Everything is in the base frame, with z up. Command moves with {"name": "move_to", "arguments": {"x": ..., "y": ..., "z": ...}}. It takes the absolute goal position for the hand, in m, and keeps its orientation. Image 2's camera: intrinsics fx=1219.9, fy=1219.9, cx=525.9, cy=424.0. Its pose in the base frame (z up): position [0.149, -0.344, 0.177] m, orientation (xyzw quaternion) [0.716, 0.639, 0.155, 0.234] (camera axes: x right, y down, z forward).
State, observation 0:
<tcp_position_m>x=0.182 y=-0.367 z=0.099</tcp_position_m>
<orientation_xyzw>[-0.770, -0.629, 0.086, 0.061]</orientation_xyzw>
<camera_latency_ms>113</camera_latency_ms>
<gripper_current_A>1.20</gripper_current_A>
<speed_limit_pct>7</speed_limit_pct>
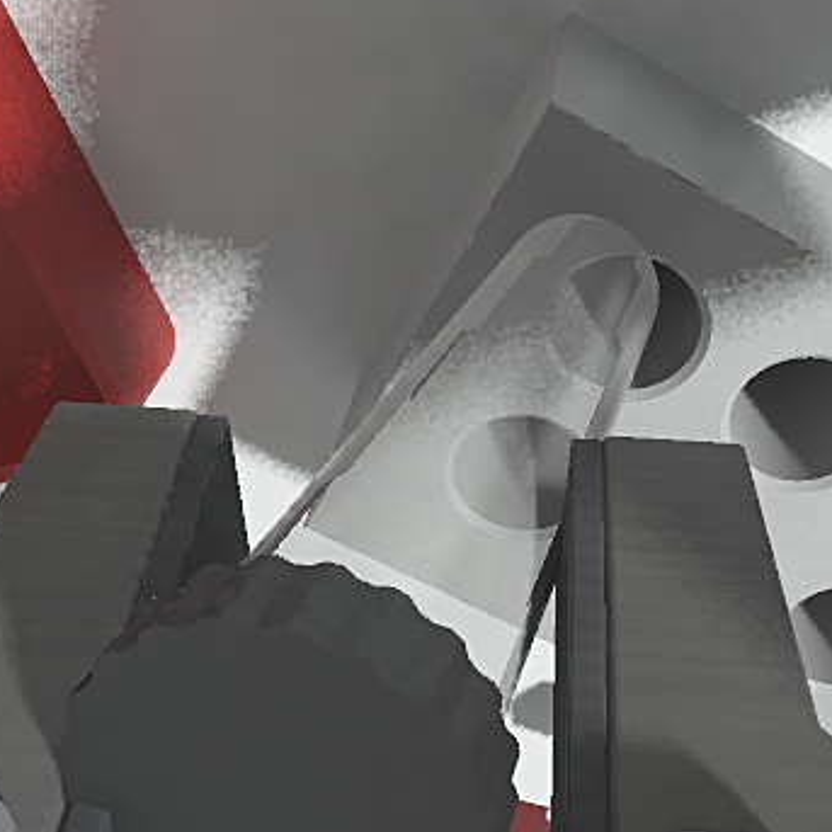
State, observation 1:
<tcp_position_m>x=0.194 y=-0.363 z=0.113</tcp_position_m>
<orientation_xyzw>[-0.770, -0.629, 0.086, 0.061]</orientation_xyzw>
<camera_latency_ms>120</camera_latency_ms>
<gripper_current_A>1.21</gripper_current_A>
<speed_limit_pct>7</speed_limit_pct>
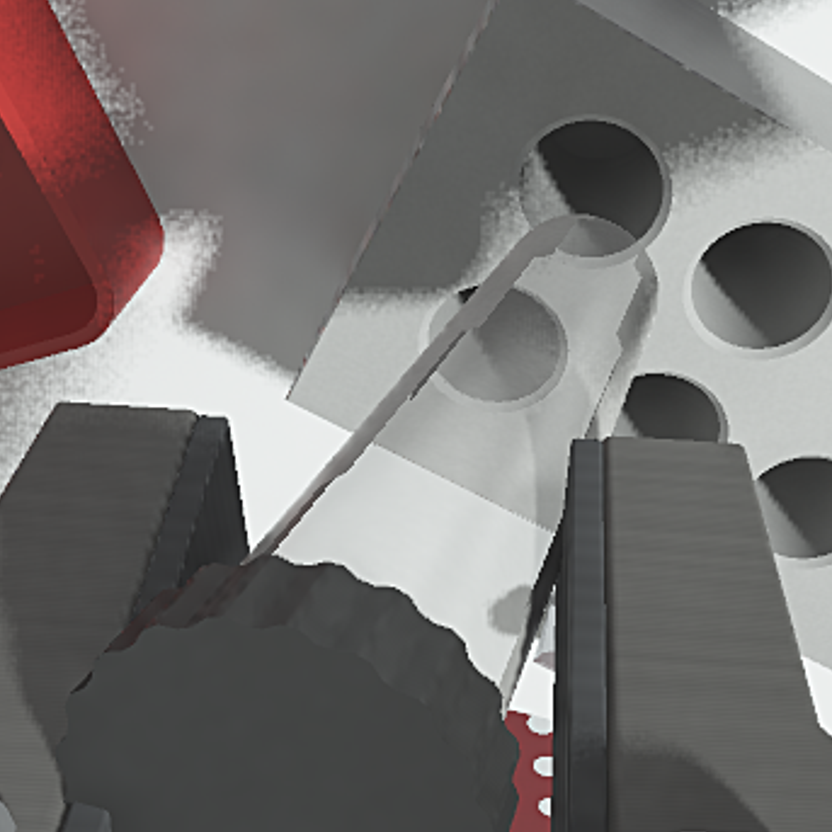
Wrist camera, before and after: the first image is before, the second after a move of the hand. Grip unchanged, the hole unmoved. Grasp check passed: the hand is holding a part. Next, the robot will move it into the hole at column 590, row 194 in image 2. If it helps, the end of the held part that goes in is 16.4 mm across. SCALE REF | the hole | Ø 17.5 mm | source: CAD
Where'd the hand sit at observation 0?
x=0.182 y=-0.367 z=0.099
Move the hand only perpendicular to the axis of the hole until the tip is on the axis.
{"name": "move_to", "arguments": {"x": 0.193, "y": -0.363, "z": 0.113}}
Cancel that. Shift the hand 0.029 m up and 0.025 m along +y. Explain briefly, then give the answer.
Now at x=0.194 y=-0.363 z=0.113
Move by x=0.000 y=0.025 z=0.029
x: 0.194 + 0.000 = 0.194
y: -0.363 + 0.025 = -0.338
z: 0.113 + 0.029 = 0.142
Final answer: {"name": "move_to", "arguments": {"x": 0.194, "y": -0.338, "z": 0.142}}
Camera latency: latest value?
120 ms
